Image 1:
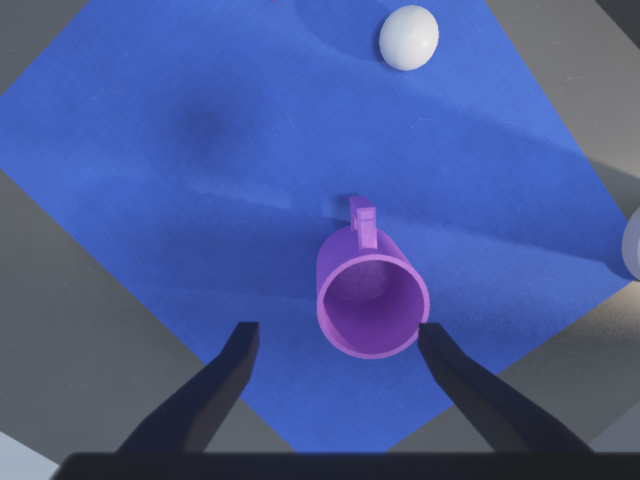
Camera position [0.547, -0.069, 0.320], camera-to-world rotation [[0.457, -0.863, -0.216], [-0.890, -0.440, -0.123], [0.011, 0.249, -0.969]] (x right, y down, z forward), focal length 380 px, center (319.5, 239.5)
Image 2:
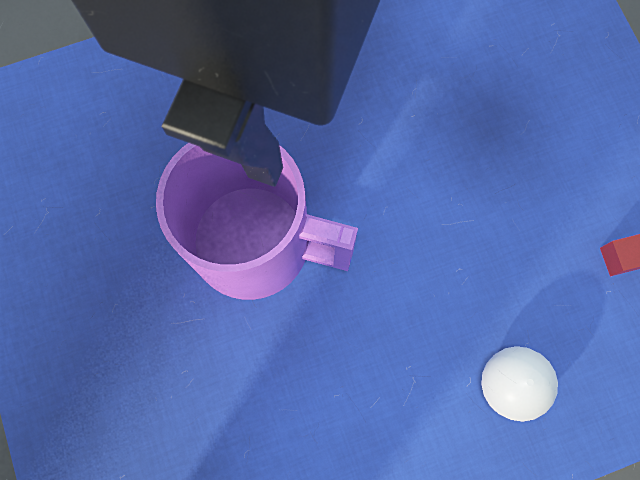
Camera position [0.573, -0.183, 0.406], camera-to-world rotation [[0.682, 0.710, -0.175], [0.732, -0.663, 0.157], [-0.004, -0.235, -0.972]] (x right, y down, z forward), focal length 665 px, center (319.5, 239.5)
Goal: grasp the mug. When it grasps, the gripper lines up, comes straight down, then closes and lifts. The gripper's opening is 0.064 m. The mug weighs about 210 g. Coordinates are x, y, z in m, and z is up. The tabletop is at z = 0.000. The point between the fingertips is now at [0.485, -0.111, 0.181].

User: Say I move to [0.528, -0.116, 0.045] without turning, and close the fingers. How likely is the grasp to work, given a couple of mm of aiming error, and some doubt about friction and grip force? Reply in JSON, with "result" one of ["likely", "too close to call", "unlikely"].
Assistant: {"result": "likely"}
